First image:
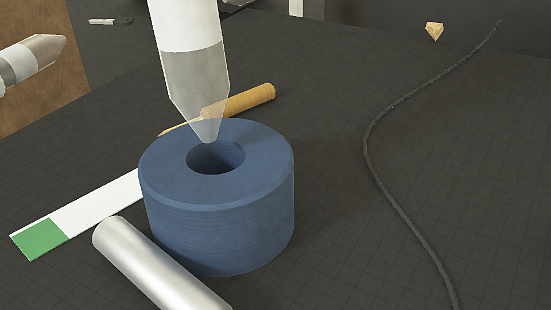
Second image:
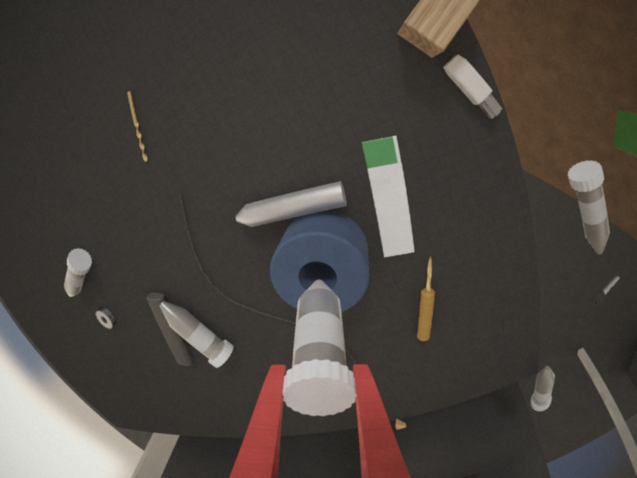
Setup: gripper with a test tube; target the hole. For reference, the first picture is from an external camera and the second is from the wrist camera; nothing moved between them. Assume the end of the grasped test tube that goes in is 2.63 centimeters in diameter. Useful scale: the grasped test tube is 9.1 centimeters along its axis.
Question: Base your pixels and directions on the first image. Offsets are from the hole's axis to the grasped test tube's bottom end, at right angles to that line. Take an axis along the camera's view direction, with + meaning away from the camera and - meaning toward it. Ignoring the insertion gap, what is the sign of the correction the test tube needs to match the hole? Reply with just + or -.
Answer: -
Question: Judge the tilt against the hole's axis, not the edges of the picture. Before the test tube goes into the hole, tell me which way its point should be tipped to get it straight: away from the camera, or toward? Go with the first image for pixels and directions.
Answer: Away
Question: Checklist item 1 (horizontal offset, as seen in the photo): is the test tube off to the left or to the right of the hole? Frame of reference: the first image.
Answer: Left
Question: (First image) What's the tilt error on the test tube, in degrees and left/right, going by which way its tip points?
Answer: 3° right
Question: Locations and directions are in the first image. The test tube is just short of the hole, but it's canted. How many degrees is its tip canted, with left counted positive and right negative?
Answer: -3°
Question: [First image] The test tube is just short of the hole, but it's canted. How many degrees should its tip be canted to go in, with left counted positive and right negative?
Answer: +3°
